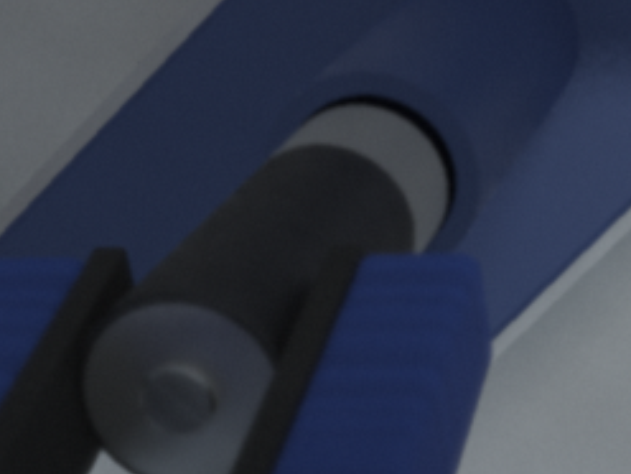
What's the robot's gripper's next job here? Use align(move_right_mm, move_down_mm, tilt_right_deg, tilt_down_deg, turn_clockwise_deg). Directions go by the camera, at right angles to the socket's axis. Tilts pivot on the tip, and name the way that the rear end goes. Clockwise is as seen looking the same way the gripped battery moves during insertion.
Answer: align(0.0, 0.0, 0, 0, 0)

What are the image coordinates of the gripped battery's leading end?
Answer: (364, 185)

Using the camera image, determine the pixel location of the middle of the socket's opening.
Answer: (371, 177)

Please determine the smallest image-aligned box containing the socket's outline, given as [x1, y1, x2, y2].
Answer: [286, 94, 456, 257]

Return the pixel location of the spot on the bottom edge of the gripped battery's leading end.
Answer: (372, 264)

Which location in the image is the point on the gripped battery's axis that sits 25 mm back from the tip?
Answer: (285, 276)

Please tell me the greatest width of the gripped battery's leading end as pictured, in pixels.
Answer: 170

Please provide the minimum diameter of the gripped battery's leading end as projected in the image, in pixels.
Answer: 154

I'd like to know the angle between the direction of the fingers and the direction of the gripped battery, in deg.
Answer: 13

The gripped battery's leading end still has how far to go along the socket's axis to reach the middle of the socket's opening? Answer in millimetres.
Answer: 2 mm

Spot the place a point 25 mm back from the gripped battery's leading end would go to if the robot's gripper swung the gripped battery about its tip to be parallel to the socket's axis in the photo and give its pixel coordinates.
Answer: (285, 275)

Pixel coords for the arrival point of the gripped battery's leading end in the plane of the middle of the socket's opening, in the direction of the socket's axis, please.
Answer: (371, 177)

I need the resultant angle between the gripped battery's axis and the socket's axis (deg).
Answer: 0

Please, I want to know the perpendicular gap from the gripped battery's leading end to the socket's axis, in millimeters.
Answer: 0
